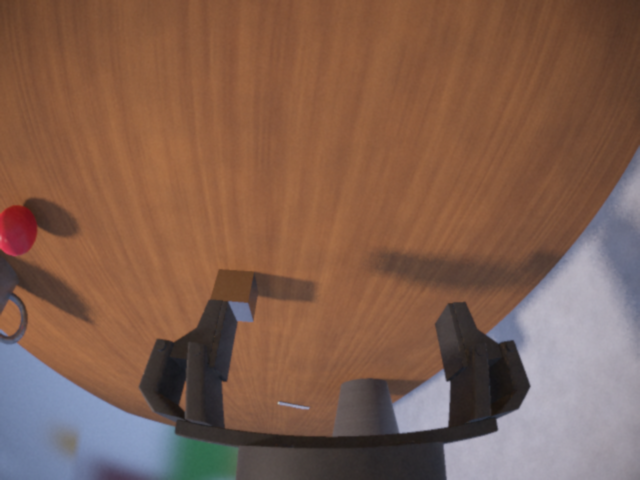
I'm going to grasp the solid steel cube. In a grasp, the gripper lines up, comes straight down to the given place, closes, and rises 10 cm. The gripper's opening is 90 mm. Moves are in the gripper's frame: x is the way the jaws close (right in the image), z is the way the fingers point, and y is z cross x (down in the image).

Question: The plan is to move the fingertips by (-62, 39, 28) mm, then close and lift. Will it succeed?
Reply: Yes.
